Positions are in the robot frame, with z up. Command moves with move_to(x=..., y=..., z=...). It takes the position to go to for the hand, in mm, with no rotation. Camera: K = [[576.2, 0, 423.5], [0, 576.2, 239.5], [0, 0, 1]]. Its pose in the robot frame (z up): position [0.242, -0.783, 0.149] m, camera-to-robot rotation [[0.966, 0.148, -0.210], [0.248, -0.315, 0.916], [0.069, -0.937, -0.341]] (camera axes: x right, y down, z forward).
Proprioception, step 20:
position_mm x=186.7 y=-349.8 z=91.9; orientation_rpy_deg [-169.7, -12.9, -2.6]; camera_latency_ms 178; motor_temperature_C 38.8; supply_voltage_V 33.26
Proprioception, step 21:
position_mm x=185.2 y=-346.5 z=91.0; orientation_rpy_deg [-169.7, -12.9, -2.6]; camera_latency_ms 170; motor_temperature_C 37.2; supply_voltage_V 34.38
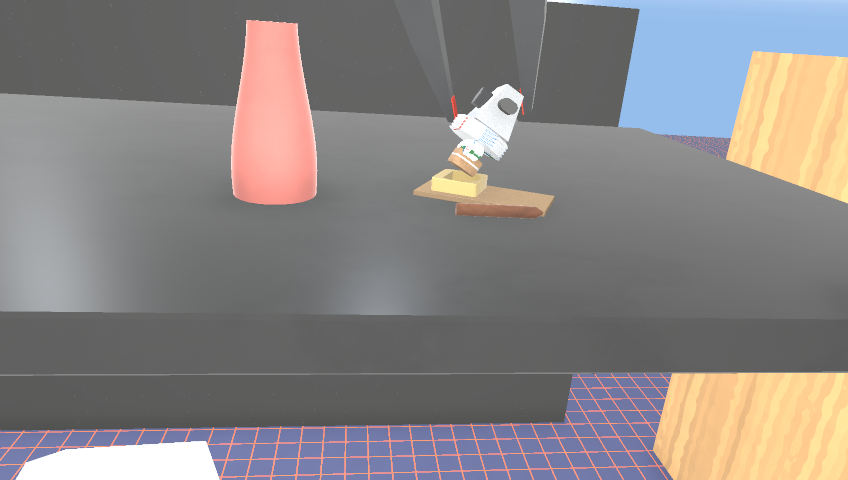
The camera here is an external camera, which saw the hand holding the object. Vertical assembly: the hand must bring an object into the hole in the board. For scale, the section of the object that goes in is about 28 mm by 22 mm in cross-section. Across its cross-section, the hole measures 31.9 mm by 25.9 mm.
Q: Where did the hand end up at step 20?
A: x=186.7 y=-349.8 z=91.9

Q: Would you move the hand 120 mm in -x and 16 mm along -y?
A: move_to(x=65.2, y=-362.5, z=91.0)
